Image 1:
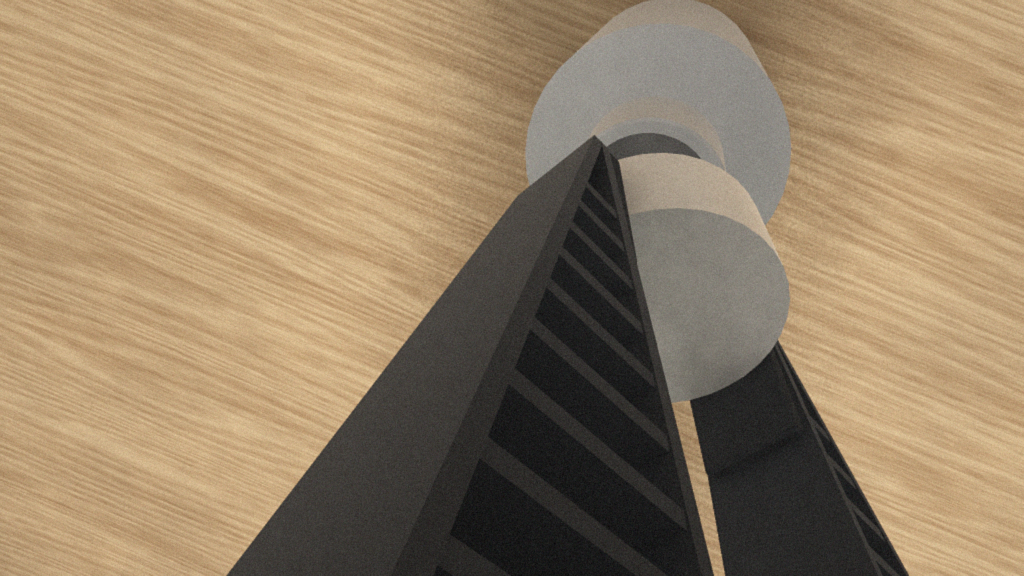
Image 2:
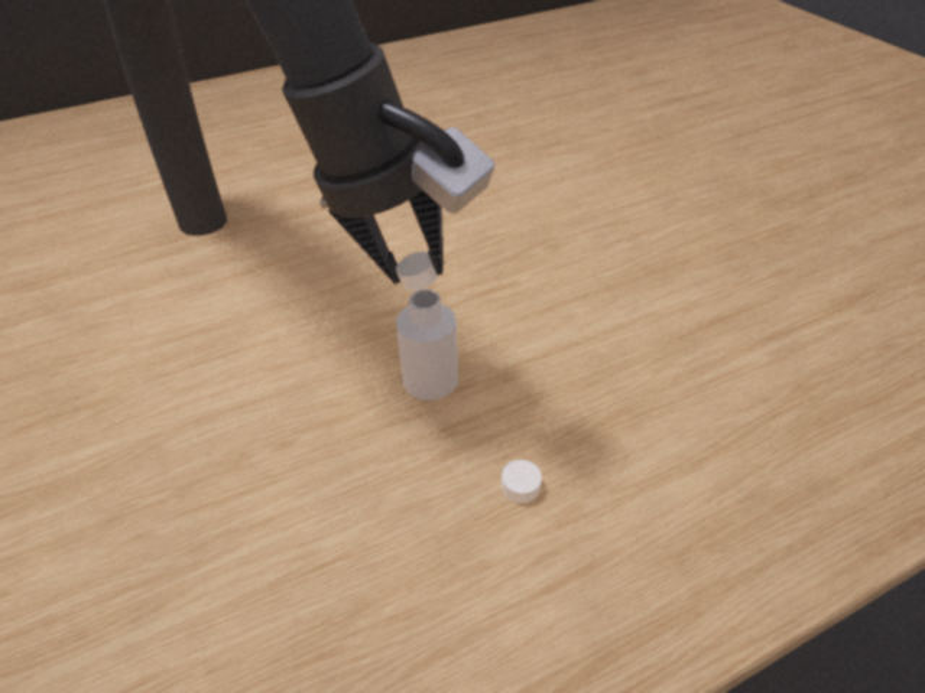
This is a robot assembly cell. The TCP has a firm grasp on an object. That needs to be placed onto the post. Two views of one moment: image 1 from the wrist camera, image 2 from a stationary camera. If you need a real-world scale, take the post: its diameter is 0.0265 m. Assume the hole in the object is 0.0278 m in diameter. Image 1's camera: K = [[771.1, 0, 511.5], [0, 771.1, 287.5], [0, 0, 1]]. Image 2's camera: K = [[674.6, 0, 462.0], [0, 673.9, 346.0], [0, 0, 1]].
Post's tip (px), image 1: (646, 197)
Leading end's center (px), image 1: (650, 251)
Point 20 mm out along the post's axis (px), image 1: (638, 238)
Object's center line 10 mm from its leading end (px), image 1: (659, 293)
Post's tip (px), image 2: (424, 299)
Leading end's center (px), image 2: (420, 278)
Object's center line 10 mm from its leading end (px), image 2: (416, 268)
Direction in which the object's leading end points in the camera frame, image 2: [0.28, 0.69, 0.66]
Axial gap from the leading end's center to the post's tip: 22.9 mm
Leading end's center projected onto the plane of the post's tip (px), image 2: (422, 299)
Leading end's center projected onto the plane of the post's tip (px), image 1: (657, 202)
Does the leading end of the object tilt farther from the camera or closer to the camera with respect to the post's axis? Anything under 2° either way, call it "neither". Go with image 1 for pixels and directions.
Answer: Closer
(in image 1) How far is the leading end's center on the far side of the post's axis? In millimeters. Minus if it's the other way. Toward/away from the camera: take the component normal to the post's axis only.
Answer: 0.7
